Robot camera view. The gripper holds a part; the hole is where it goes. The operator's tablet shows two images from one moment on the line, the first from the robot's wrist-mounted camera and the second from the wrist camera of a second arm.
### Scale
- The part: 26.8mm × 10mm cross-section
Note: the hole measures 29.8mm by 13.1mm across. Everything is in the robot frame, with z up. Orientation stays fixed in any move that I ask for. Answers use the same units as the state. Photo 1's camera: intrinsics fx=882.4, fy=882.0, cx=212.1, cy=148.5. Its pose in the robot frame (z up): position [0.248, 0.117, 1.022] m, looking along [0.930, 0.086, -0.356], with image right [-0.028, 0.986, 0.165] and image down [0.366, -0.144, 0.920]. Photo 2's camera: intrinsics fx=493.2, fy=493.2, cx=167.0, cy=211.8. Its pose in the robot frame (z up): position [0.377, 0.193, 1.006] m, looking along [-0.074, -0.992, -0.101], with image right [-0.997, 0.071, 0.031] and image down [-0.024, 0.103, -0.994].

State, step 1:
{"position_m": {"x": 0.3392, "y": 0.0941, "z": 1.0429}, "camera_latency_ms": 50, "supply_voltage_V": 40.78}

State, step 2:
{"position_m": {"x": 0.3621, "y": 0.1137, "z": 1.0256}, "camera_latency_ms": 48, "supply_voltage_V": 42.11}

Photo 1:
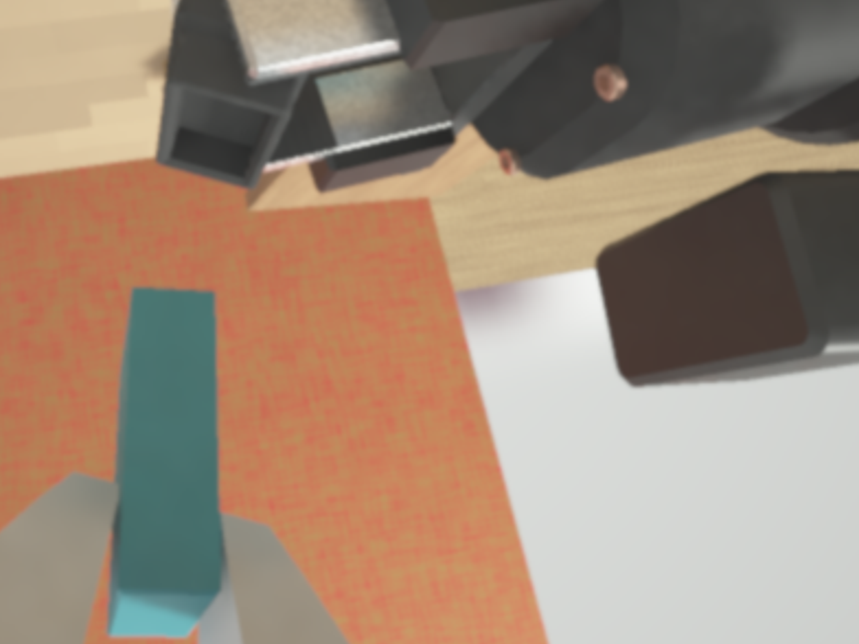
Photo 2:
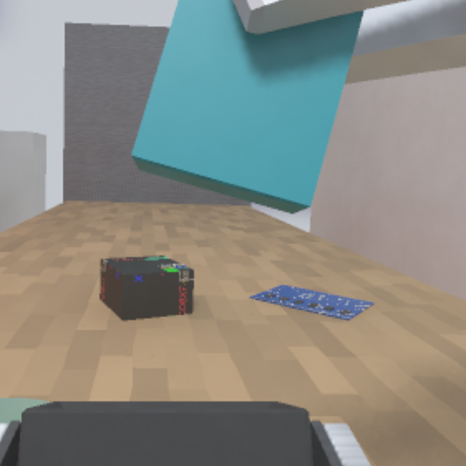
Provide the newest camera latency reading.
48 ms
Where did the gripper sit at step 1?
{"x": 0.3392, "y": 0.0941, "z": 1.0429}
